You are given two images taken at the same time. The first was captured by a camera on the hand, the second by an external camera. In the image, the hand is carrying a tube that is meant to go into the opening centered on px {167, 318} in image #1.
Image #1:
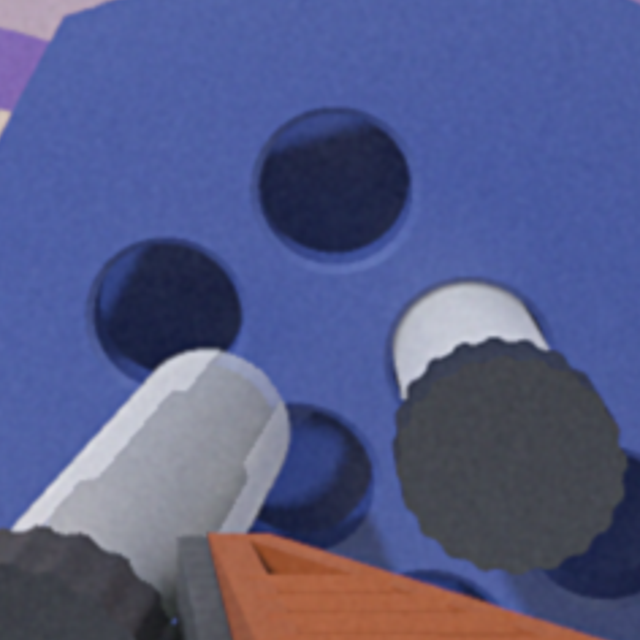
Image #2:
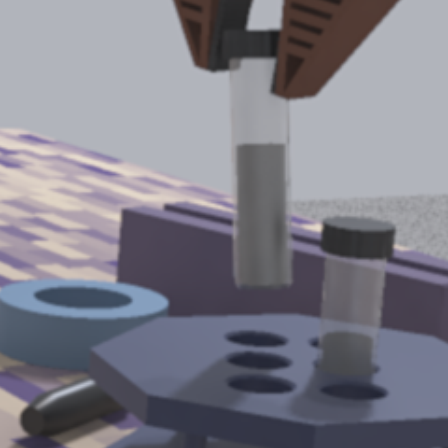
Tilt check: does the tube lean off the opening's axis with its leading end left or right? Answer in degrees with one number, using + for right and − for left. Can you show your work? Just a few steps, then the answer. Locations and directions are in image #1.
Leading end at [213, 424]
30 mm back along its center line: [133, 538]
If it were straight, that would be at [191, 543]
The difference has a component of 57.8 px left
At about 14.45 px/mm, that's 57.8 / 14.45 = 4.0 mm
Its tail end leans asin(4.0 / 30) = 8° that way, so its leading end points right
Answer: +8

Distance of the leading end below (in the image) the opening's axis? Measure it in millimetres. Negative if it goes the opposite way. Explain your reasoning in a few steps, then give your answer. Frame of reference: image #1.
Leading end at [213, 424], opening at [167, 318]
Gap along the axis ≈ 14.5 mm
Pushed straight in, it lands at [221, 381]
Its miss has a component of 61.0 px toward the bottom of the picture
Scale that way ≈ 10.45 px/mm
Offset = 61.0 / 10.45 = 5.8 mm
Answer: +5.8

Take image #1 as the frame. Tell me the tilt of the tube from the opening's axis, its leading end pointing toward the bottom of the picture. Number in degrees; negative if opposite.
0

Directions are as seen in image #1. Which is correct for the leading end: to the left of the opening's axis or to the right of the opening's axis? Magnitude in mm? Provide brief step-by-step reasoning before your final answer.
Leading end at [213, 424], opening at [167, 318]
Gap along the axis ≈ 14.5 mm
Pushed straight in, it lands at [221, 381]
Its miss has a component of 55.2 px right
Scale that way ≈ 10.68 px/mm
Offset = 55.2 / 10.68 = 5.2 mm
Answer: Right, 5.2 mm
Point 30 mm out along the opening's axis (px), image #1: [136, 403]
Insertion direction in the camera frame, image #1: [0.15, -0.10, 0.98]
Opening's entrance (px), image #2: [256, 338]
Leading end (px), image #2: [263, 285]
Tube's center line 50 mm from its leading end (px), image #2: [258, 67]
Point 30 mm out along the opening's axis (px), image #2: [266, 213]
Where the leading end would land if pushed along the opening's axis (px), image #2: [258, 347]

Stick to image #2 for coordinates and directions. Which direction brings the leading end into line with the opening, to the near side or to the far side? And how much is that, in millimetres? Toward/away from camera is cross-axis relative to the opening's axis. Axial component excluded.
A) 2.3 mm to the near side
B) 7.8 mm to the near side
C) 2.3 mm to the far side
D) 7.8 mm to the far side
D

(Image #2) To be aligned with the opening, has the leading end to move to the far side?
Yes

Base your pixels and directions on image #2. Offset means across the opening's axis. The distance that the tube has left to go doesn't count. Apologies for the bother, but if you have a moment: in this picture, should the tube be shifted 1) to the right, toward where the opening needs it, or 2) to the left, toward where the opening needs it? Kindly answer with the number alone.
2

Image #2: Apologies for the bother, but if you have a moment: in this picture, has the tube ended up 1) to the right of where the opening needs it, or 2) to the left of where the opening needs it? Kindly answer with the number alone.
1
